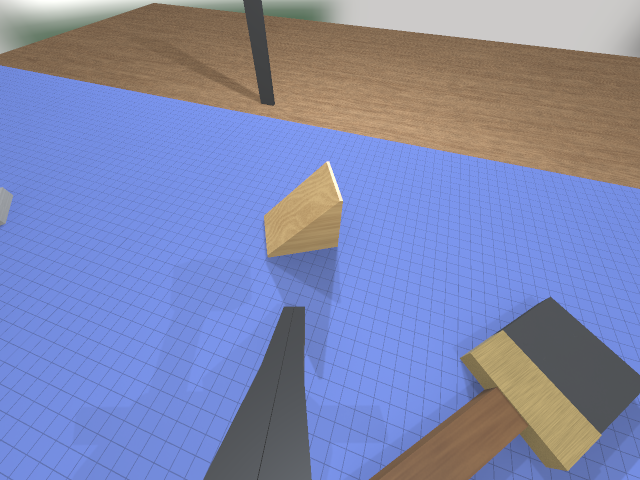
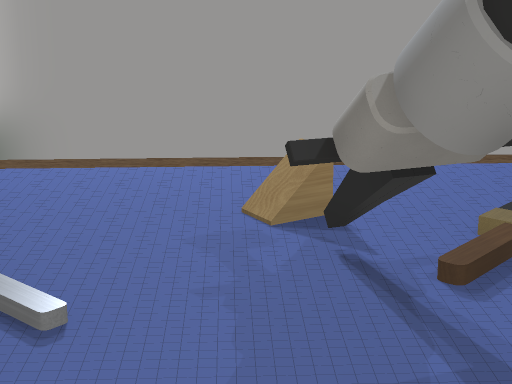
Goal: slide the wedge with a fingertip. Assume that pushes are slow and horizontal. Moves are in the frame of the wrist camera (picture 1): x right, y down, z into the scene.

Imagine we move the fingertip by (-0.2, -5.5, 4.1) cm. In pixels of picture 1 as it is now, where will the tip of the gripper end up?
(297, 223)

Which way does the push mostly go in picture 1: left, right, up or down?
up

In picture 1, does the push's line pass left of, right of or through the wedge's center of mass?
Left of it

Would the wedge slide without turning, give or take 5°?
No.
